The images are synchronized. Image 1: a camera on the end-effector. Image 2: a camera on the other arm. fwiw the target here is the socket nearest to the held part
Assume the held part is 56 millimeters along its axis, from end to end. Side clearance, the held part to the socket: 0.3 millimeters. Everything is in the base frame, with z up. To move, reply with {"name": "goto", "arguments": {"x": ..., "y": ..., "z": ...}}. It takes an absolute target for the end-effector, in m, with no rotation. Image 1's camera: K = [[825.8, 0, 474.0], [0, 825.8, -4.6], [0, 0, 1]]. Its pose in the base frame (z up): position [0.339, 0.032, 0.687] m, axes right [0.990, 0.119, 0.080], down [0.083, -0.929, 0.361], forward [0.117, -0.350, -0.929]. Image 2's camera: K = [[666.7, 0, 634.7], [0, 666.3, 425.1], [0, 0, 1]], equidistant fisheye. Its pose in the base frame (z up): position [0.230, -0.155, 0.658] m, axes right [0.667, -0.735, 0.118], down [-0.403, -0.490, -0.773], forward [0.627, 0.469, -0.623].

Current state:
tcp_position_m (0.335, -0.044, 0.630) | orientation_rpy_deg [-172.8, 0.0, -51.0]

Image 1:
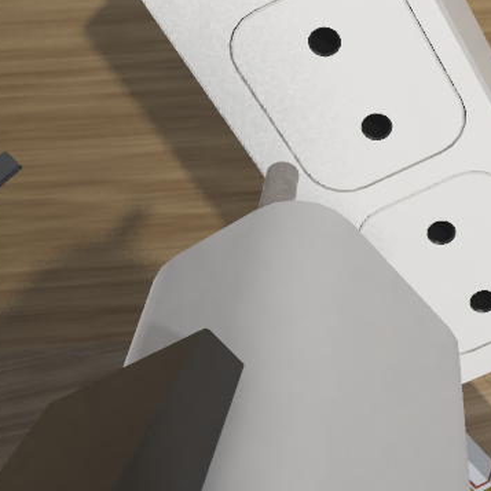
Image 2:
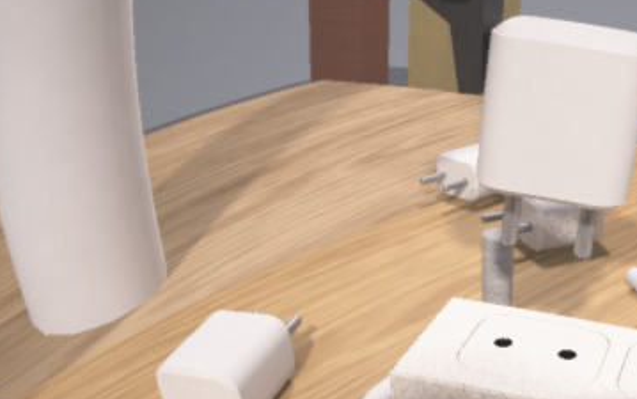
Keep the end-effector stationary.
{"name": "goto", "arguments": {"x": 0.335, "y": -0.044, "z": 0.630}}
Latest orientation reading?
[-172.8, 0.0, -51.0]
